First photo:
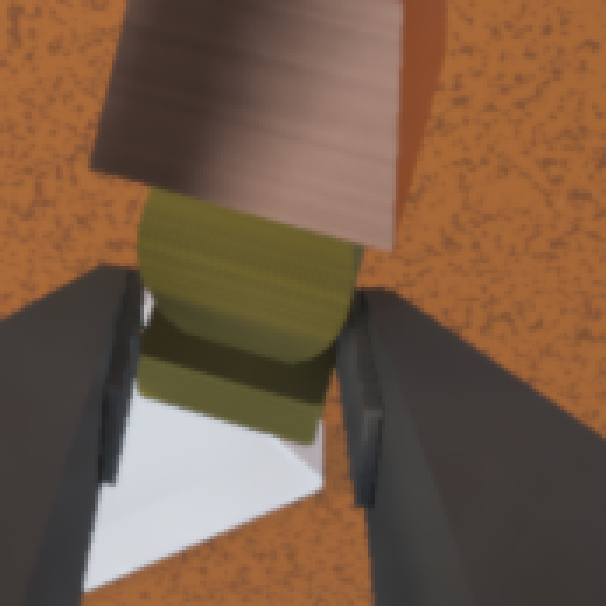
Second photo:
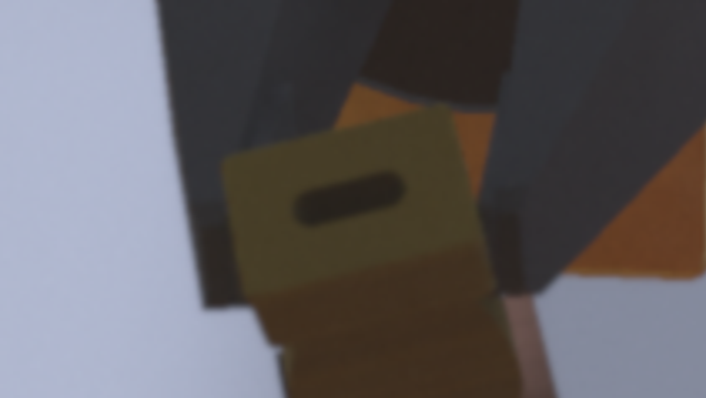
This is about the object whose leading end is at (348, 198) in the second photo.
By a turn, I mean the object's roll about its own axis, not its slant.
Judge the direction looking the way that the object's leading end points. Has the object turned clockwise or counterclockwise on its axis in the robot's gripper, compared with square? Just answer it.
Clockwise
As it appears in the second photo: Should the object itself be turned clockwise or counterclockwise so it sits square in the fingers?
Clockwise
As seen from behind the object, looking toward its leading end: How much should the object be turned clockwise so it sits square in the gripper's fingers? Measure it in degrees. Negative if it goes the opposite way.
-13
